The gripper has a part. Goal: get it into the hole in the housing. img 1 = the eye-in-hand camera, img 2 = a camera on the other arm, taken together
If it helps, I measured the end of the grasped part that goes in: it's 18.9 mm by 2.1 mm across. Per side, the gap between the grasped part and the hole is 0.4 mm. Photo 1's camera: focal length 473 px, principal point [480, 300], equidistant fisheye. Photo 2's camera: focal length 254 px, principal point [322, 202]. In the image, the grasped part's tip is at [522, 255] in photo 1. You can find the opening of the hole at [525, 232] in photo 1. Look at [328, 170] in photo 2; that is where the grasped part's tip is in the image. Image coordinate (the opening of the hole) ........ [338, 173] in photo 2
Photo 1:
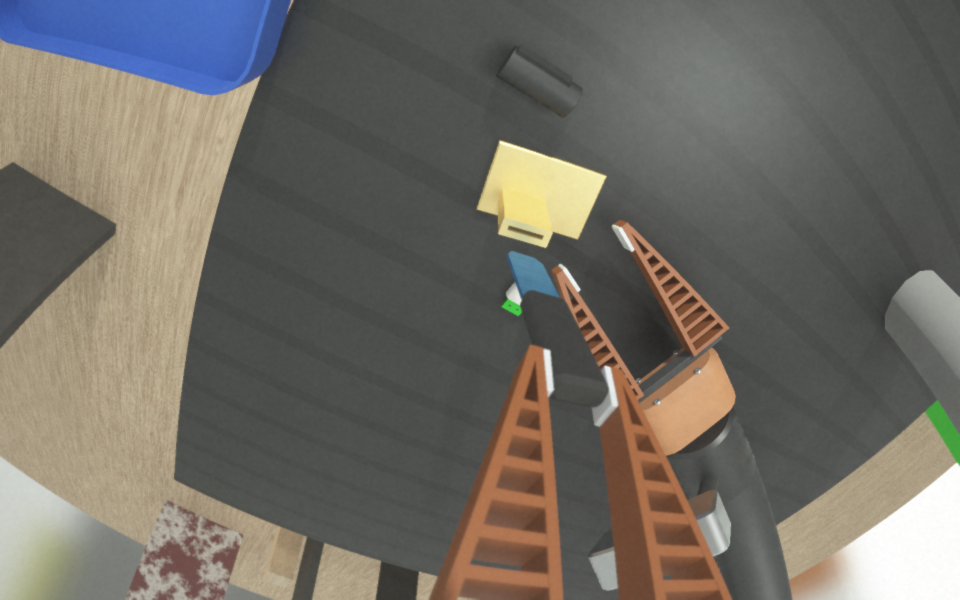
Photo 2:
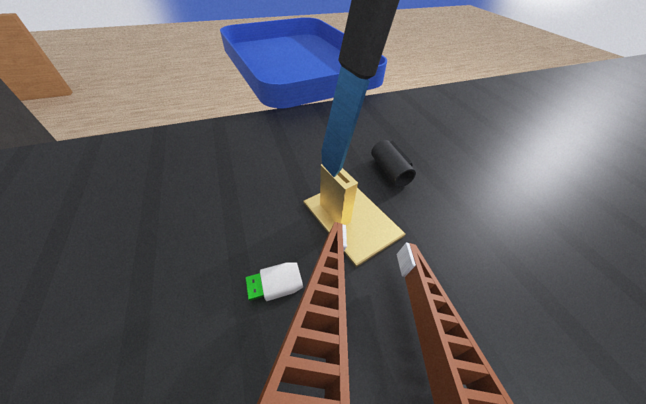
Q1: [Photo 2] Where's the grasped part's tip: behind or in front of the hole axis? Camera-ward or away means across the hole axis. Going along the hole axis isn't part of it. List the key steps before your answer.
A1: Photo 2: tip at [328, 170], hole at [338, 173]
Photo 1: tip at [522, 255], hole at [525, 232]
Let g be the gap along the axis, d the offset away from photo 2's camera, and s the offset to the right in photo 2
s ≈ -6.6 mm
In photo 2 it looks 1.1 mm out along the axis: 0.74 g + 0.67 d + 0.02 s = 1.1
In photo 1 it looks 11.3 mm out along the axis: 0.47 g - 0.8 d - 0.37 s = 11.3
Solving: g = 7.6 mm, d = -6.6 mm
Answer: in front
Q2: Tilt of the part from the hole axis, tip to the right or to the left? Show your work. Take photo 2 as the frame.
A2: Tip at [328, 170]
50 mm back along its center line: [351, 85]
If it were straight, that would be at [332, 86]
The difference has a component of 18.4 px to the right
At about 2.19 px/mm, that's 18.4 / 2.19 = 8.4 mm
Its rear end leans asin(8.4 / 50) = 10° that way, so its tip points to the left
Answer: left
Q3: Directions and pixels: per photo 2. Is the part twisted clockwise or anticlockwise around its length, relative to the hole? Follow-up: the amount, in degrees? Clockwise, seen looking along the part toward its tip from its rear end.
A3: 2 degrees clockwise
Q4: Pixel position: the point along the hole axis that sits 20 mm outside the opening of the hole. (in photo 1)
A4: [528, 251]
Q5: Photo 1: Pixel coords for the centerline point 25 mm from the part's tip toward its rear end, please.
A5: [530, 273]
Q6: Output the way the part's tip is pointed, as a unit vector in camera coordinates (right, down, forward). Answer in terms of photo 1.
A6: [-0.07, -0.44, 0.90]
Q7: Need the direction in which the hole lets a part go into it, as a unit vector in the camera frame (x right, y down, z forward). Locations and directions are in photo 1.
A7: [0.02, -0.58, 0.81]
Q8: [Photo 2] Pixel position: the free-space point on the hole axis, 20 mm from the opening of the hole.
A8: [341, 147]
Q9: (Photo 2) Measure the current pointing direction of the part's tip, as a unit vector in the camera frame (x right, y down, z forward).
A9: [-0.20, 0.70, 0.68]
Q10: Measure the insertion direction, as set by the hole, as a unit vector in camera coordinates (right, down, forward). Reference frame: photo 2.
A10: [-0.03, 0.66, 0.75]
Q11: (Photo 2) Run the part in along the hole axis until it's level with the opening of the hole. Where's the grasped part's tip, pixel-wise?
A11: [327, 180]
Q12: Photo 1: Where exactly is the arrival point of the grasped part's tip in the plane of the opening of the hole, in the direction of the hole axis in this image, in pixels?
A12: [521, 248]
